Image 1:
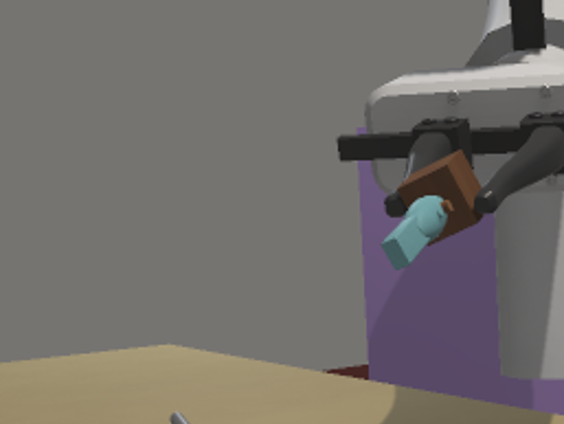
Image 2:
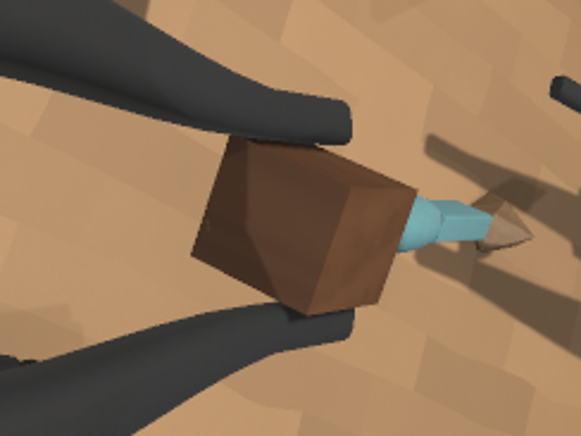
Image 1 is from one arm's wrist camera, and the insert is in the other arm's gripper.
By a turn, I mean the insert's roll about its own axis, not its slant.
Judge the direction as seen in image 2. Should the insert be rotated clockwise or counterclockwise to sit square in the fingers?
Counterclockwise
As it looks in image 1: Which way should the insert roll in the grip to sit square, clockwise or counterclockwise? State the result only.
Clockwise
